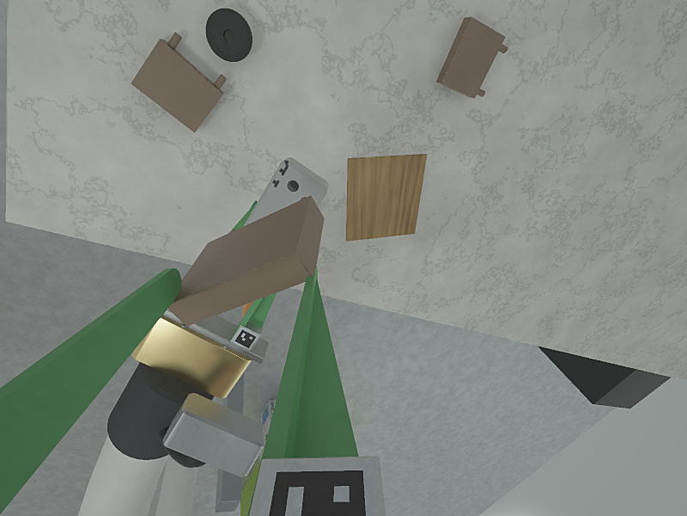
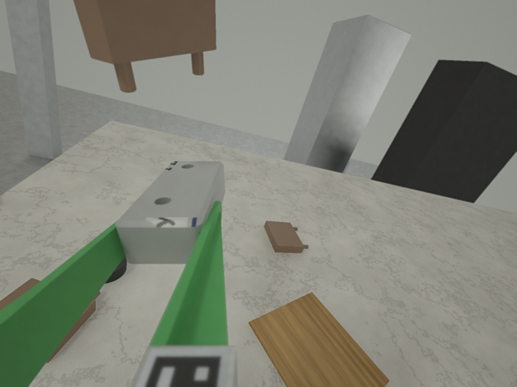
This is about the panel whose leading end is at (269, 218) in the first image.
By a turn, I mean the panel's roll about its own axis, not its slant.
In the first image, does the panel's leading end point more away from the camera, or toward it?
away

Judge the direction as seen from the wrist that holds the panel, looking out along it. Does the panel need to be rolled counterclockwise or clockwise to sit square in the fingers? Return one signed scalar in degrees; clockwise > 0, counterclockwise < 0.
25
